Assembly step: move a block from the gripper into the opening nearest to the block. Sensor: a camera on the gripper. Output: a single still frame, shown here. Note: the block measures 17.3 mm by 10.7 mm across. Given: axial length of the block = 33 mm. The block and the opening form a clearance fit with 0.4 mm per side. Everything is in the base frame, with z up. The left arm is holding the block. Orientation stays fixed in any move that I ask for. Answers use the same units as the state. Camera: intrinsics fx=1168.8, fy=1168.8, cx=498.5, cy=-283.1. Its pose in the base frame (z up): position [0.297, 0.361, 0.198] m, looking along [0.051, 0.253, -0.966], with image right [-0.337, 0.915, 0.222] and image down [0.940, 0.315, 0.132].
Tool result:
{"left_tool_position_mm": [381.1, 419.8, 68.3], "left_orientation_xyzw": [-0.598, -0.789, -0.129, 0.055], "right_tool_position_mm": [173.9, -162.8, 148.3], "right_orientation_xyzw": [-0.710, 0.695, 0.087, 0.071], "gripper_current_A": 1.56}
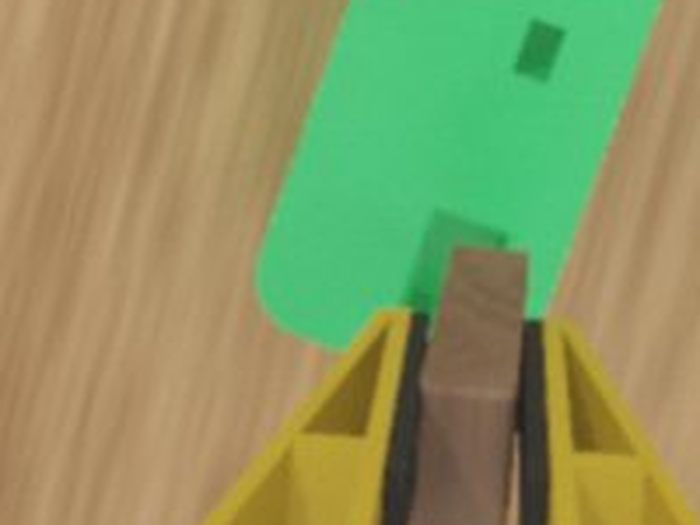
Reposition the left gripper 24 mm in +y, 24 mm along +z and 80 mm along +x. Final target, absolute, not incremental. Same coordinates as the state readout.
[461.1, 443.8, 92.3]
